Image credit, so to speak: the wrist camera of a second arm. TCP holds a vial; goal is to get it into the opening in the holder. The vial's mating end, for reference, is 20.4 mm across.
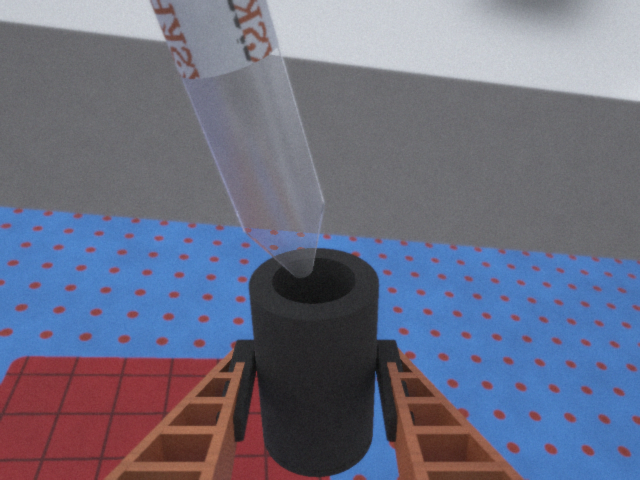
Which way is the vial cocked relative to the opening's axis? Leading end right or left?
right
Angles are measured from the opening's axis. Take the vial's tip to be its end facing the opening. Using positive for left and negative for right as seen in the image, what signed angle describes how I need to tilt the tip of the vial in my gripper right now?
13°
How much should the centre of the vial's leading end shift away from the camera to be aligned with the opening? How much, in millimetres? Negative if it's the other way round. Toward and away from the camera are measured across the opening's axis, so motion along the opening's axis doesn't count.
-1.5
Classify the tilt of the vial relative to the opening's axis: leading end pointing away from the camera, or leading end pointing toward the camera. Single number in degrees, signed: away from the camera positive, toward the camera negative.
+7
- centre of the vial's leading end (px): (302, 271)
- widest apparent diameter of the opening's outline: 84 px
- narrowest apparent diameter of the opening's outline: 46 px
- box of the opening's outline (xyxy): [272, 257, 355, 303]
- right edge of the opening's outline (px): (355, 277)
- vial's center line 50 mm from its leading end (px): (239, 87)
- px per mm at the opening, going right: 3.9
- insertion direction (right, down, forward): [0.02, 0.88, 0.48]
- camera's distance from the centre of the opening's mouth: 13.8 cm
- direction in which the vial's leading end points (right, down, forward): [0.24, 0.78, 0.57]
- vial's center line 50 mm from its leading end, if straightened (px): (295, 71)
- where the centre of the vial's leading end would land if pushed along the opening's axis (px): (303, 276)
